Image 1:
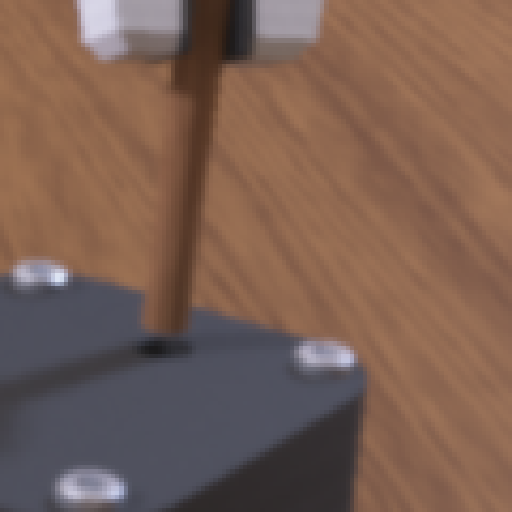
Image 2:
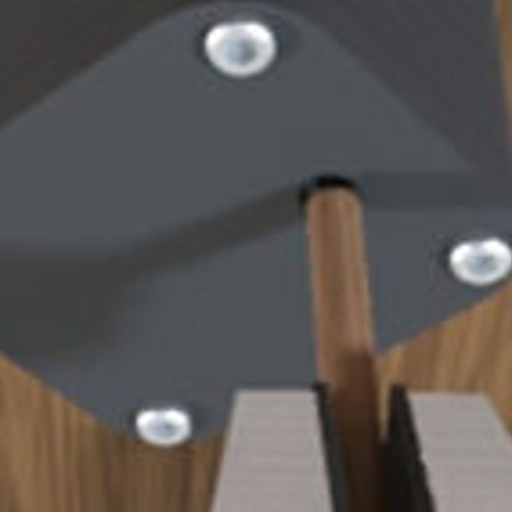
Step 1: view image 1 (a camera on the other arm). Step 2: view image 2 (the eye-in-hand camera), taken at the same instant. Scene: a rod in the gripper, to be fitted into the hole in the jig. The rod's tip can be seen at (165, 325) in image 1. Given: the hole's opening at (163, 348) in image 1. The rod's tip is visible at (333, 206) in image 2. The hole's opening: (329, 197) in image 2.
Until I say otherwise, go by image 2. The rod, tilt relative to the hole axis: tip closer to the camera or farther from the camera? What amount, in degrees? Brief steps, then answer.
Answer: If it were straight, the rod would be seen about 46° from end-on
It's seen about 46° from end-on
Its rear end leans 46 - 46 = 0°
=> 0 deg
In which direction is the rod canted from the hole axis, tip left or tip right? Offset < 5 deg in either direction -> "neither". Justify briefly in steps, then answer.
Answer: Tip at (333, 206)
20 mm back along its center line: (349, 401)
If it were straight, that would be at (336, 399)
The difference has a component of 13.3 px right
At about 13.48 px/mm, that's 13.3 / 13.48 = 1.0 mm
Its rear end leans asin(1.0 / 20) = 3° that way, so its tip points left
=> neither
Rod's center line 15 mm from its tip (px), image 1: (184, 165)
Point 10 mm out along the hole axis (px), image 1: (170, 243)
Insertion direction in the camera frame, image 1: [-0.06, 0.88, 0.47]
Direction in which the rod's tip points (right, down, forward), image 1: [-0.11, 0.88, 0.46]
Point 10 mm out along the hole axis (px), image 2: (330, 286)
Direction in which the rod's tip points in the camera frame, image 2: [0.00, -0.69, 0.72]
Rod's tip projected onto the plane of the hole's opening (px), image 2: (333, 190)
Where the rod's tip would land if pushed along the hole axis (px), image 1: (164, 345)
